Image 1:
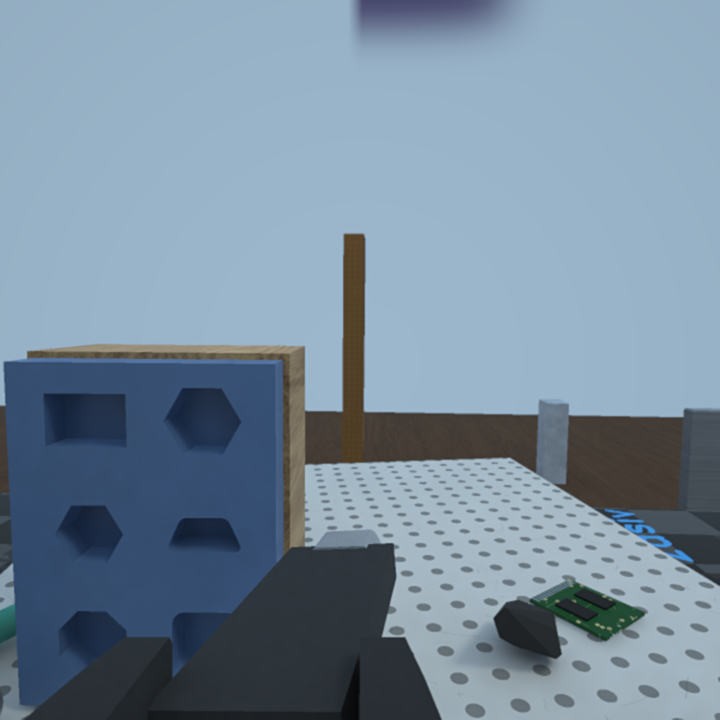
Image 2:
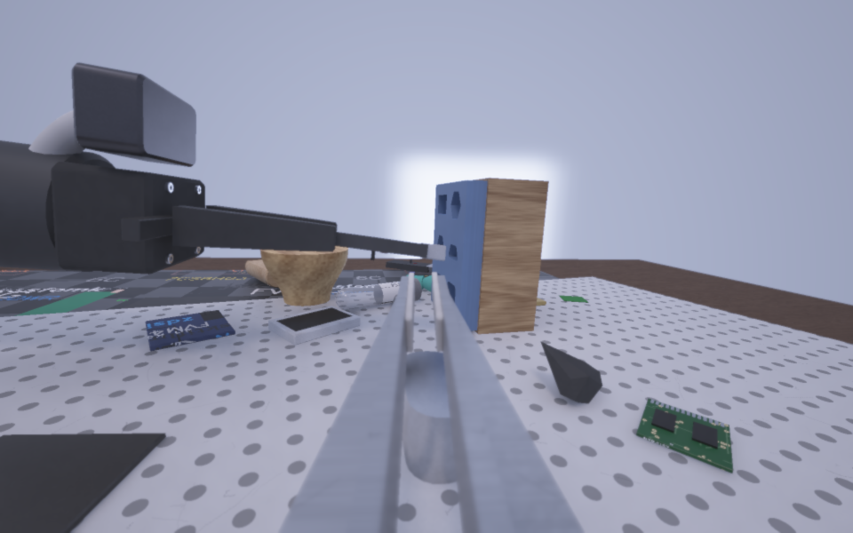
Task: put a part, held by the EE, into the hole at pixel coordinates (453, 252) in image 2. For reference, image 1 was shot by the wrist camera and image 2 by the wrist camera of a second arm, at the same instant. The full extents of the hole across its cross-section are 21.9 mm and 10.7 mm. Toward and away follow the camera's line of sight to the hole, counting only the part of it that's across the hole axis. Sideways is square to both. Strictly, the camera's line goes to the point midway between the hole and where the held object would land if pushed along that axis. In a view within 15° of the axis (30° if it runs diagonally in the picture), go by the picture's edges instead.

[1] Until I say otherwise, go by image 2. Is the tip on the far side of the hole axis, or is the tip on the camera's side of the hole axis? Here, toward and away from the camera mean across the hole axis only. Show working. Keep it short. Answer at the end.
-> Image 2: tip at (443, 253), hole at (453, 252)
Image 1: tip at (351, 547), hole at (204, 535)
Let g be the gap along the axis, d the offset away from image 2's camera, and s the offset downward in image 2
s ≈ 0.7 mm
In image 2 it looks 5.8 mm out along the axis: 0.95 g + 0.32 d = 5.8
In image 1 it looks 32.9 mm across the axis (right is positive): -0.72 d + 0.7 s = 32.9
Solving: g = 21.3 mm, d = -45.0 mm
=> camera's side

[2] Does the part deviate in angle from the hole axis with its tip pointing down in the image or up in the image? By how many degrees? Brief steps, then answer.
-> Tip at (443, 253)
50 mm back along its center line: (361, 241)
If it were straight, that would be at (360, 252)
The difference has a component of 11.1 px up in the image
At about 1.71 px/mm, that's 11.1 / 1.71 = 6.5 mm
Its rear end leans asin(6.5 / 50) = 7° that way, so its tip points down in the image
=> down, 7°

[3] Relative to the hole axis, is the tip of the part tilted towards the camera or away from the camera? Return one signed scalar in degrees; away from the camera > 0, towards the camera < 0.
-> -8

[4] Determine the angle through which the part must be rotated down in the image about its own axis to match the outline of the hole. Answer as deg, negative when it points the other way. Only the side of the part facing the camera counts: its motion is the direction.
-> 6

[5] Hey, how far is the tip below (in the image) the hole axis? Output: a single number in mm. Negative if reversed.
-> 0.7

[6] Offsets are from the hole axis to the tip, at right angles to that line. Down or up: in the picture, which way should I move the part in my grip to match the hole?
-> up
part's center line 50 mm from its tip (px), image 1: (299, 641)
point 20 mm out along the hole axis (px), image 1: (181, 566)
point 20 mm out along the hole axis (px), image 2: (427, 252)
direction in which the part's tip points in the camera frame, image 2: [0.99, 0.13, 0.11]
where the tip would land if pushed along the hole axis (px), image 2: (475, 253)
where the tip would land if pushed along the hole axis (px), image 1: (352, 516)
